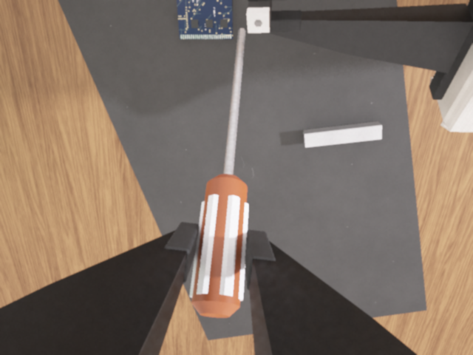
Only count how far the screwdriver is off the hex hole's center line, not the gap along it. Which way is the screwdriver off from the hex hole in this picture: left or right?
left

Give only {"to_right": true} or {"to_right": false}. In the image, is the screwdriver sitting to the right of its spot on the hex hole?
{"to_right": false}

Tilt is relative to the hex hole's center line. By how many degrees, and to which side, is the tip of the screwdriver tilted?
3° to the left

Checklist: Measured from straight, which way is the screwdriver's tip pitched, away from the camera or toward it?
The tip is pitched 4° toward the camera.

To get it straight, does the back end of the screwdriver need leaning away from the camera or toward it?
Toward the camera
